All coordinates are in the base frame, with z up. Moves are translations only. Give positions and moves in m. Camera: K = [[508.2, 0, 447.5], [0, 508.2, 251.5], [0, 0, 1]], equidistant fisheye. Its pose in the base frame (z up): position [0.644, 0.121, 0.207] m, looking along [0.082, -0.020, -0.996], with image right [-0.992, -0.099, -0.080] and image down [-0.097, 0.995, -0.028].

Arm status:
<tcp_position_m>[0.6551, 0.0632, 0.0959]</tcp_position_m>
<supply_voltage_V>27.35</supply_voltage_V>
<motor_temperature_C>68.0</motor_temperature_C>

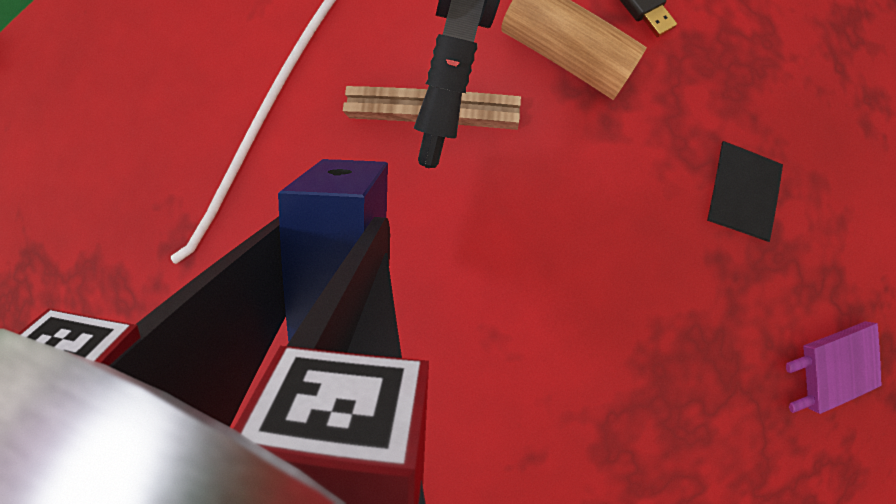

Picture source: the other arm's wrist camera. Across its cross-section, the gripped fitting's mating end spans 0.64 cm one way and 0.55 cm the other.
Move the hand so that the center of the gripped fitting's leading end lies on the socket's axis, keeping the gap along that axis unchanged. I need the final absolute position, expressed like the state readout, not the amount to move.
[0.6751, 0.0673, 0.1057]
